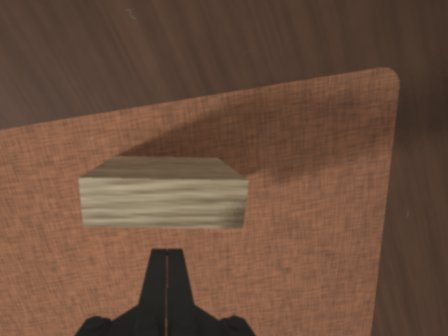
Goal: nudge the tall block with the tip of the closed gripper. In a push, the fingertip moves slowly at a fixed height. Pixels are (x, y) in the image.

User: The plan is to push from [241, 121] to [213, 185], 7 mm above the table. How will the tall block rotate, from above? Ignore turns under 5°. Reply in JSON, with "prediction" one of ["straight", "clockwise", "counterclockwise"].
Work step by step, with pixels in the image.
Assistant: In the image, it goes mostly down.
The center of mass is at [165, 184]. Projected to the push's height, it's at [165, 175].
The push's line passes right of the center of mass.
Pushing down, right of the center of mass, turns it clockwise.
Answer: {"prediction": "clockwise"}
